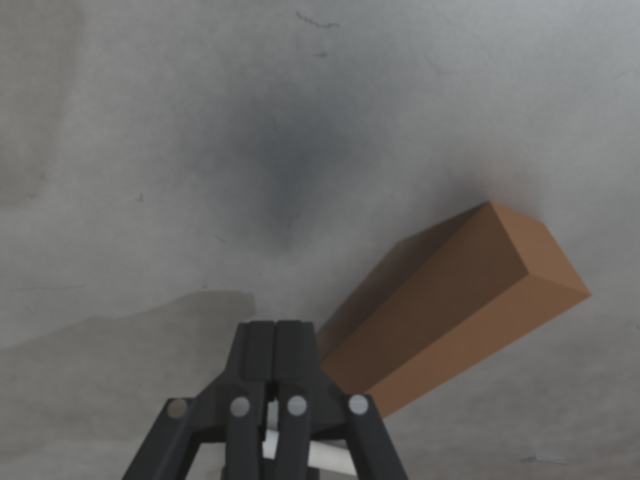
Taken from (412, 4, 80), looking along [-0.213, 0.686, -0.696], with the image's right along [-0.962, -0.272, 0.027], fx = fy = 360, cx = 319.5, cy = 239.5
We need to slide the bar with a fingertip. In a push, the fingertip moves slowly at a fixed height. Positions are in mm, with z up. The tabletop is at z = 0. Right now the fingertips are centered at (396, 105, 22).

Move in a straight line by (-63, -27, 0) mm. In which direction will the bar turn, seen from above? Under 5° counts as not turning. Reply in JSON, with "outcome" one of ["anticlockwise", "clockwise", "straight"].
{"outcome": "clockwise"}

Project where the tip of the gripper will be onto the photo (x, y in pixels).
(501, 314)

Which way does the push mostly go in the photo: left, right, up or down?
right

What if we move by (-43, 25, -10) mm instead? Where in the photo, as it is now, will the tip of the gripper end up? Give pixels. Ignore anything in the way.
(370, 355)
